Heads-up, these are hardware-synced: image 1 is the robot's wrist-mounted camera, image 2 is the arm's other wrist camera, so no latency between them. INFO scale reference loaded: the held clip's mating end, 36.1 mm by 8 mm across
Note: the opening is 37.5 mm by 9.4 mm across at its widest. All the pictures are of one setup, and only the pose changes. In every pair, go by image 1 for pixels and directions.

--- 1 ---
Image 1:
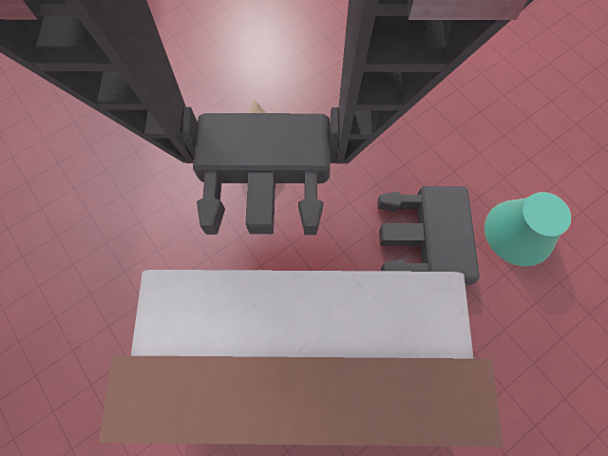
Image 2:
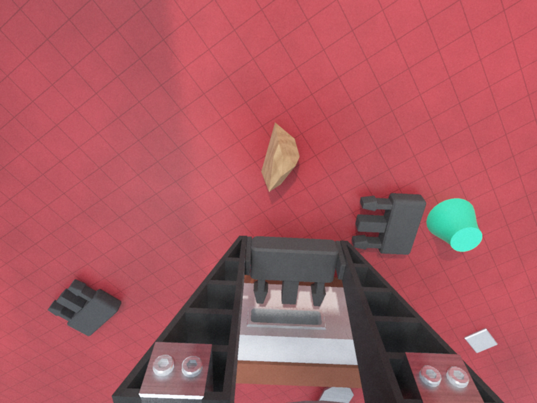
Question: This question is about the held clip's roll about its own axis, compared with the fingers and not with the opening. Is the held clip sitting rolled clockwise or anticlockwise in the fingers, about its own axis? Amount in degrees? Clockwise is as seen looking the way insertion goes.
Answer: 0°
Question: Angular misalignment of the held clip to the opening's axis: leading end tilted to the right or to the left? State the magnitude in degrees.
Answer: 0°
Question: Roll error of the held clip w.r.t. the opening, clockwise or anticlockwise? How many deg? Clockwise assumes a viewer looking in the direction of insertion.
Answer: 0°
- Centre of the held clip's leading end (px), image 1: (259, 230)
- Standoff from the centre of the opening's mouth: 13.1 mm

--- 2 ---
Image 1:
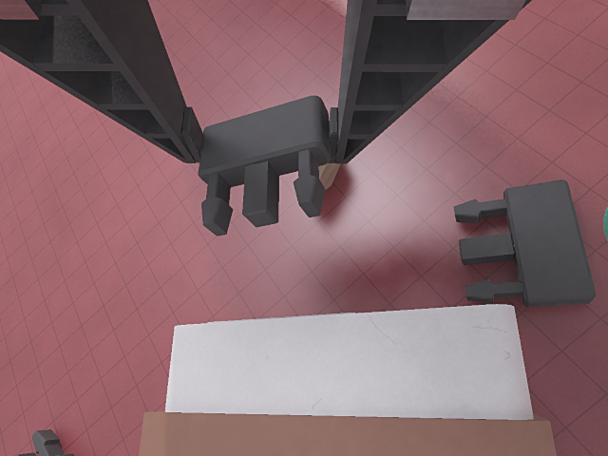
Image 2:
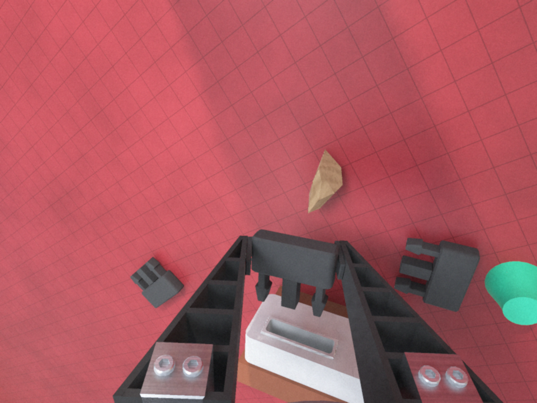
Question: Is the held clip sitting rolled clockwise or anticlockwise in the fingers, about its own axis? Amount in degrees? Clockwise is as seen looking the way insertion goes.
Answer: Clockwise, 21°
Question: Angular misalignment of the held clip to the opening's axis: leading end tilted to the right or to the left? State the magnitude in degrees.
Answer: 0°
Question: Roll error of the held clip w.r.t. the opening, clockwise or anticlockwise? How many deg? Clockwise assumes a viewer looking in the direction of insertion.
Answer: Anticlockwise, 1°
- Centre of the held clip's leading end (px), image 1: (260, 220)
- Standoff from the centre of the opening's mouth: 26.9 mm

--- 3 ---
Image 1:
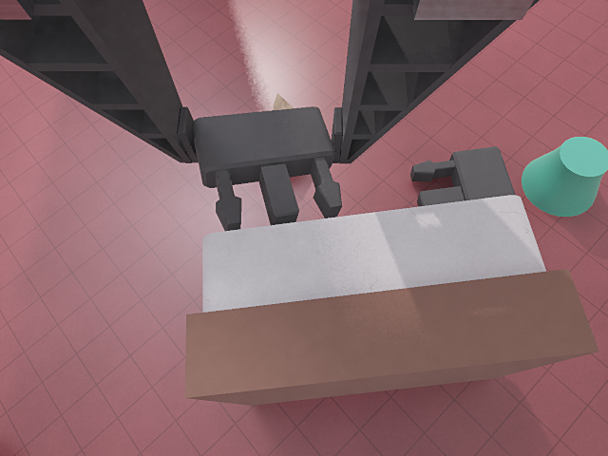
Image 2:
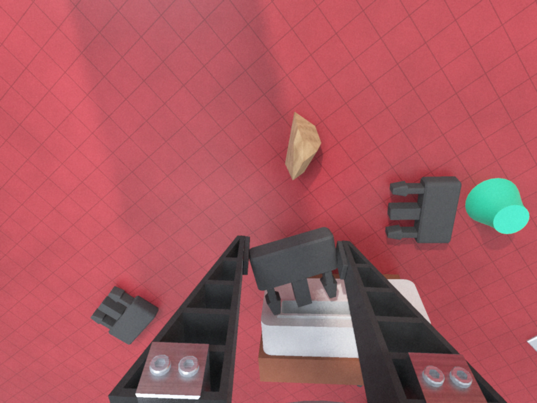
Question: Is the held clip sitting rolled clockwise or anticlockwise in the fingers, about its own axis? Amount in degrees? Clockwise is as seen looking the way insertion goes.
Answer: Anticlockwise, 10°
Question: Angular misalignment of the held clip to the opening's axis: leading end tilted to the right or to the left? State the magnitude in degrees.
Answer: Right, 10°
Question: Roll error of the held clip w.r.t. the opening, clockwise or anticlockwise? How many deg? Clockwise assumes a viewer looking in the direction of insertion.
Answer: Anticlockwise, 15°
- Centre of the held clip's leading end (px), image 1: (285, 221)
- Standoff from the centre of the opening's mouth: 4.6 mm

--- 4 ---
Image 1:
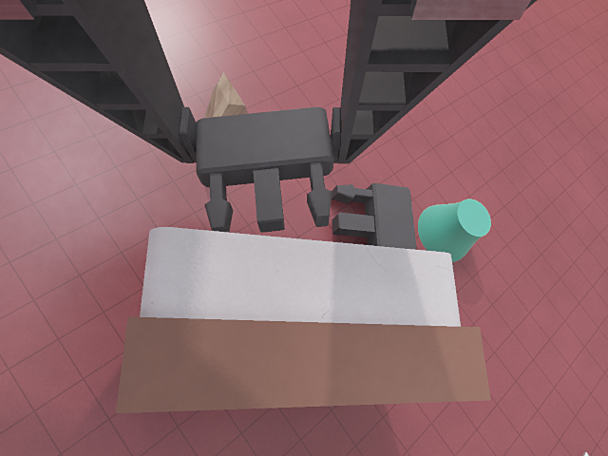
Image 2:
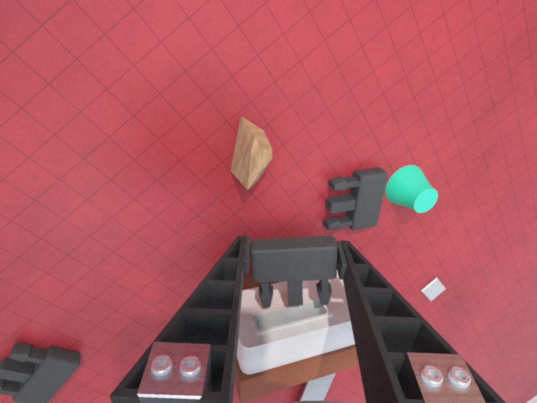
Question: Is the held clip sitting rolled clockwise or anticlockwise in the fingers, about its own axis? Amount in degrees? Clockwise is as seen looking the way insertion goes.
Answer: 0°
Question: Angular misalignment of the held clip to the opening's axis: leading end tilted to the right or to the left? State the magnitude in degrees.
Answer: Right, 5°
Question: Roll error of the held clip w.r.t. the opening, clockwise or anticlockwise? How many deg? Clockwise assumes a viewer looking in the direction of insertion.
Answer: Clockwise, 19°
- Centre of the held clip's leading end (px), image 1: (271, 226)
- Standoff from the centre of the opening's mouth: 6.5 mm

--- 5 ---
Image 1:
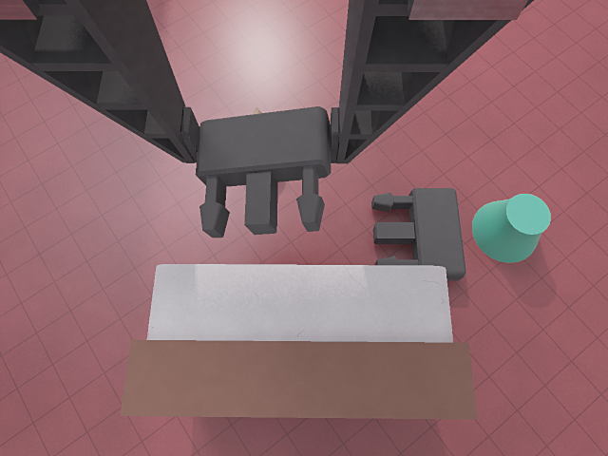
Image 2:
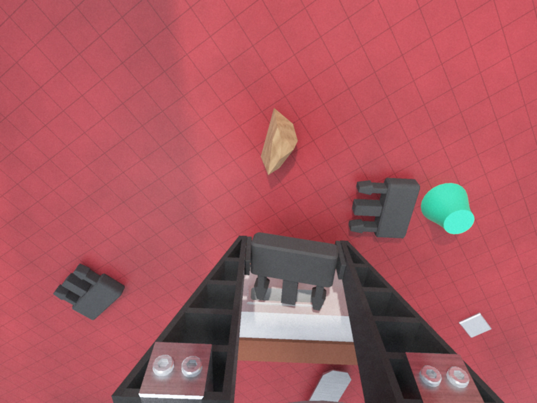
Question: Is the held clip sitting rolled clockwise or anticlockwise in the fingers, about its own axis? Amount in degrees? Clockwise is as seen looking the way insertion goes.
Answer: Clockwise, 11°
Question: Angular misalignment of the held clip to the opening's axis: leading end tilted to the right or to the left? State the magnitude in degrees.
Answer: Right, 1°
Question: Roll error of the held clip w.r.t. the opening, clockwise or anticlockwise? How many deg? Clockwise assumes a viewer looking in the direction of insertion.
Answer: Clockwise, 11°
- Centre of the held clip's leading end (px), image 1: (261, 230)
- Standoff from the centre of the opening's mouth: 8.8 mm
